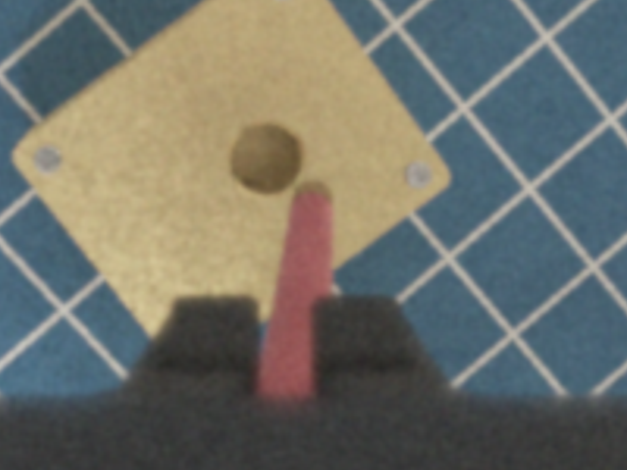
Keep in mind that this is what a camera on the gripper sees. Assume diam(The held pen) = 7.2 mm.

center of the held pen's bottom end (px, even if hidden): (313,199)
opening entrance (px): (267,160)
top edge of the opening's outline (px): (267,124)
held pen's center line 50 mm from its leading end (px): (305,275)
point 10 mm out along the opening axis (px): (271,167)
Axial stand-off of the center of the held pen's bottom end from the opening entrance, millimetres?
Can't tell exactly when looking along the axis: about 18 to 44 mm. A look from the side would settle it.
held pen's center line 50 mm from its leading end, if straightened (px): (359,261)
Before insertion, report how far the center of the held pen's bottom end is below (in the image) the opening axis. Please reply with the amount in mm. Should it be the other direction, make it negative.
2.5
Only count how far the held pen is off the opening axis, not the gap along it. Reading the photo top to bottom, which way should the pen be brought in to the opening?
Toward the top
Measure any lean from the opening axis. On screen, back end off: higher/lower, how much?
Lower, 2°
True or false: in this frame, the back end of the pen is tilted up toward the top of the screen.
False
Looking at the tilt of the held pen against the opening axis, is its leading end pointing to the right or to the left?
right
